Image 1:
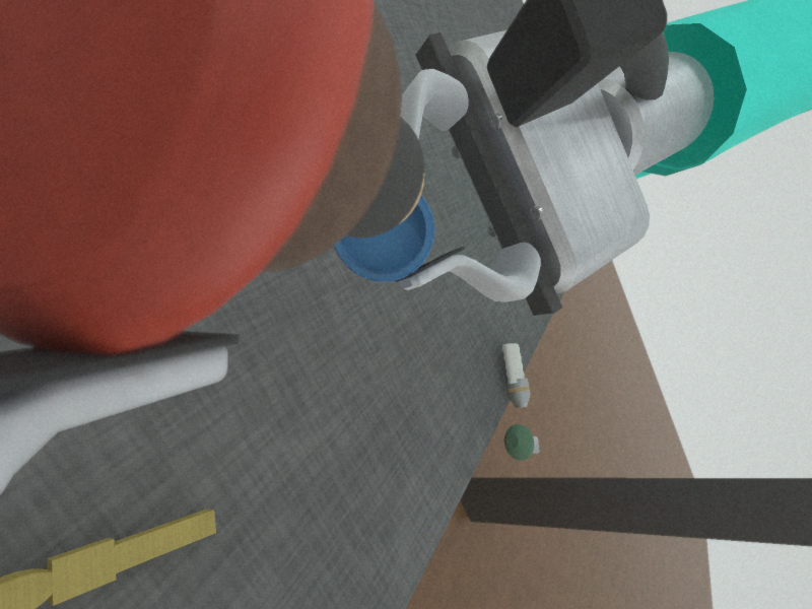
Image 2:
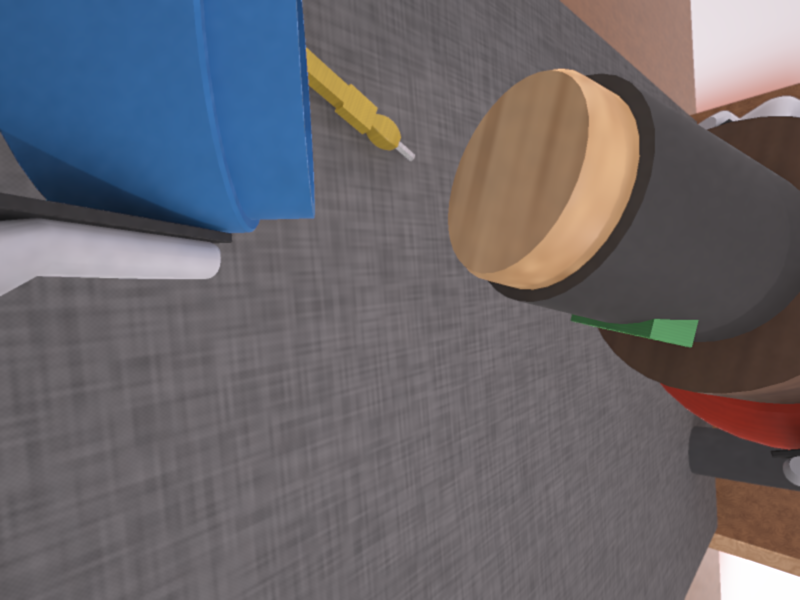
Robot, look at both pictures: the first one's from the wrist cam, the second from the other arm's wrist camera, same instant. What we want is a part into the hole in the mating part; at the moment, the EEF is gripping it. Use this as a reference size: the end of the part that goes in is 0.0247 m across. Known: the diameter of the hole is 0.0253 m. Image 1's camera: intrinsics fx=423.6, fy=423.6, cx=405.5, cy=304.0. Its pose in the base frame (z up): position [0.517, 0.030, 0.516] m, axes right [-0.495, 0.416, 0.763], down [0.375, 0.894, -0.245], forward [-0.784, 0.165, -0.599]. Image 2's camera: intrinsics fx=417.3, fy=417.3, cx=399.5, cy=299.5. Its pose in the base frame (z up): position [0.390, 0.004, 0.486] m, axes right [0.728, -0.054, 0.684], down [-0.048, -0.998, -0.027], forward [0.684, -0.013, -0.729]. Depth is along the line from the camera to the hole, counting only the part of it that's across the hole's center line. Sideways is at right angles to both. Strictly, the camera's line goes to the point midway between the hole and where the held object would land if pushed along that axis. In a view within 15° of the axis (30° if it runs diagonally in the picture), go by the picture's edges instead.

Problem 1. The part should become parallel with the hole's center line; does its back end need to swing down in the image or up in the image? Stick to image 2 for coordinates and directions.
up

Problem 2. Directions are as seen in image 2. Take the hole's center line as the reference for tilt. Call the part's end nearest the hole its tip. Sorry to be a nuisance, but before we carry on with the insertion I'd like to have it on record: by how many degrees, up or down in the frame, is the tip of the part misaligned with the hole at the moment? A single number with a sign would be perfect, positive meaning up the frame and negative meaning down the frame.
+19°
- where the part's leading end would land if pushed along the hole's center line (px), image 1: (379, 188)

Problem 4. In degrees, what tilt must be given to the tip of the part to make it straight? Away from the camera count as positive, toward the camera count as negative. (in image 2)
+11°

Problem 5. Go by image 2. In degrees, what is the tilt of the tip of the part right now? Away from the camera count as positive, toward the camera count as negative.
-11°
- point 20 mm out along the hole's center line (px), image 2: (468, 99)
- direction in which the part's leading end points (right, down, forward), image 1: [0.34, -0.07, 0.94]
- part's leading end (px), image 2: (504, 175)
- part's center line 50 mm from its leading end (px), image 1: (204, 91)
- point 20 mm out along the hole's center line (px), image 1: (378, 231)
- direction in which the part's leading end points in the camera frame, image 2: [-0.88, -0.18, -0.43]
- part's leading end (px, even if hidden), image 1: (375, 179)

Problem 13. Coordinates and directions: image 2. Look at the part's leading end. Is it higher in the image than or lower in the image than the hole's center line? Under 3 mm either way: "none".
lower
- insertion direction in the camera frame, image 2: [-0.99, 0.06, -0.16]
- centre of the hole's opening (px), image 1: (382, 230)

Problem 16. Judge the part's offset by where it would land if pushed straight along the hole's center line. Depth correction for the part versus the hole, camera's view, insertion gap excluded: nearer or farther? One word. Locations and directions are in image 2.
farther
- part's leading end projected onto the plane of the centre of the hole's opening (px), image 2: (309, 177)
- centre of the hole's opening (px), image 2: (306, 96)
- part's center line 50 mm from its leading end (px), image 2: (734, 268)

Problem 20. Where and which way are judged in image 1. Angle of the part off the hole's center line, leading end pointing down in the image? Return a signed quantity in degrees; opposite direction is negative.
6

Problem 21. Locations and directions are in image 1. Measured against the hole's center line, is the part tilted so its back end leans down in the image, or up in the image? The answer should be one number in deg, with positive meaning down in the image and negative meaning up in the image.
-6
